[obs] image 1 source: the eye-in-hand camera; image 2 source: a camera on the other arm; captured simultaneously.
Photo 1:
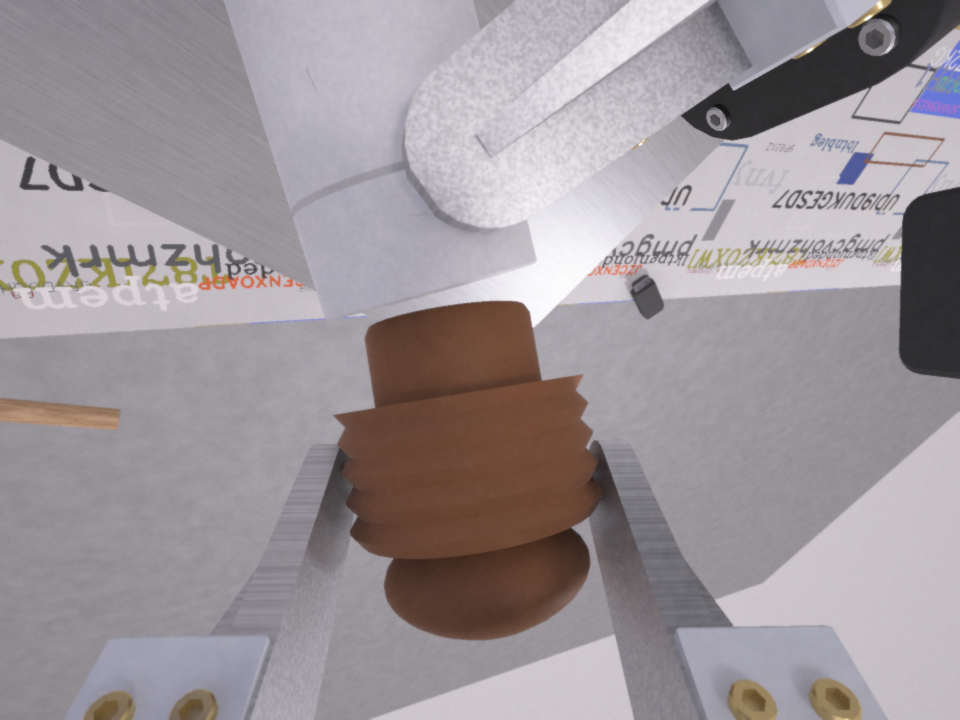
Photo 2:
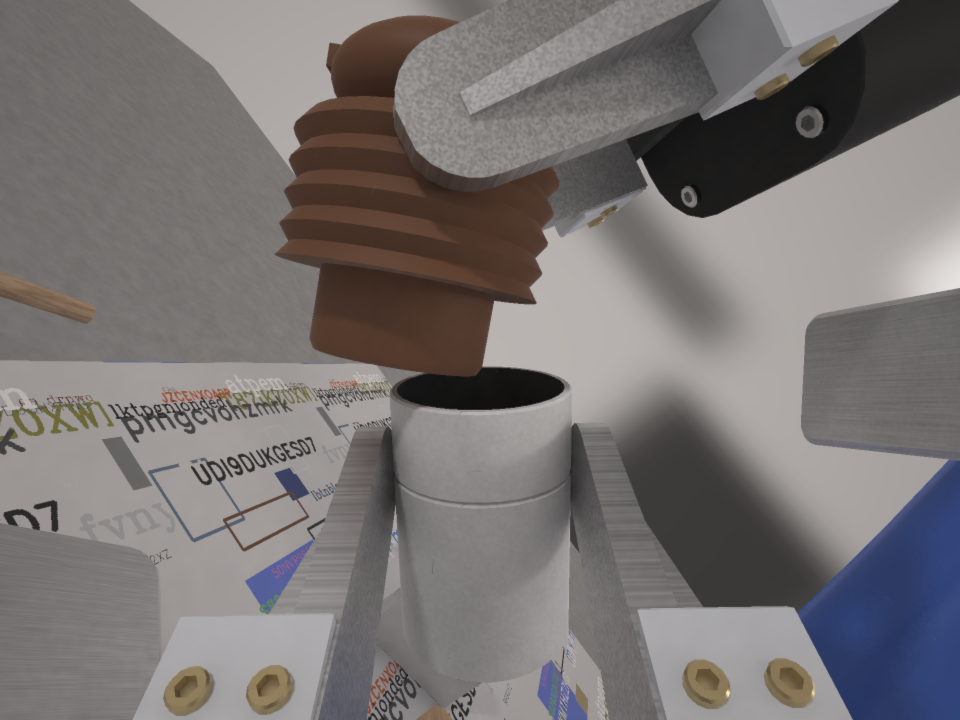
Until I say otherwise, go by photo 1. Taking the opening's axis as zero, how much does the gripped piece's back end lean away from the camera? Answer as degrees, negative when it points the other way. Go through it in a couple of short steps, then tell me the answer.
Tip at (446, 318)
50 mm back along its center line: (492, 600)
If it were straight, that would be at (516, 567)
The difference has a component of 32.6 px toward the camera
At about 3.05 px/mm, that's 32.6 / 3.05 = 10.7 mm
Its back end leans asin(10.7 / 50) = 12° that way, so its tip points away from the camera
Final answer: -12

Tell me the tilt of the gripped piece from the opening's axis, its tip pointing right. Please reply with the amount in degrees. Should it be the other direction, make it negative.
6

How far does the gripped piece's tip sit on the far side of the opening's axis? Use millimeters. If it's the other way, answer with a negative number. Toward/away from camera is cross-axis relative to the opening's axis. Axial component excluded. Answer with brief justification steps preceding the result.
Photo 1: tip at (446, 318), opening at (432, 291)
Photo 2: tip at (396, 360), opening at (480, 385)
Let g be the gap along the axis, d the offset away from photo 1's camera, and s the offset to the right in photo 1
s ≈ 1.1 mm
In photo 1 it looks 5.4 mm out along the axis: 1.0 g - 0.02 d = 5.4
In photo 2 it looks -14.5 mm across the axis (right is positive): -0.99 d + 0.13 s = -14.5
Solving: g = 5.7 mm, d = 14.8 mm
Final answer: 14.8
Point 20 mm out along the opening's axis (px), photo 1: (467, 415)
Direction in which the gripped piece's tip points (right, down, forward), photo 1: [-0.16, -0.99, 0.05]
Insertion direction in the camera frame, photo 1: [-0.26, -0.95, -0.17]
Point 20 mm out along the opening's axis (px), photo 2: (478, 273)
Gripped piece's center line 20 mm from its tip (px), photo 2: (415, 244)
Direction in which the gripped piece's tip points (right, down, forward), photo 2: [-0.18, 0.98, 0.07]
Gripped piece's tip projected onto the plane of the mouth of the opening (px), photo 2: (398, 391)
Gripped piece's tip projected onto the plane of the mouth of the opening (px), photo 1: (438, 288)
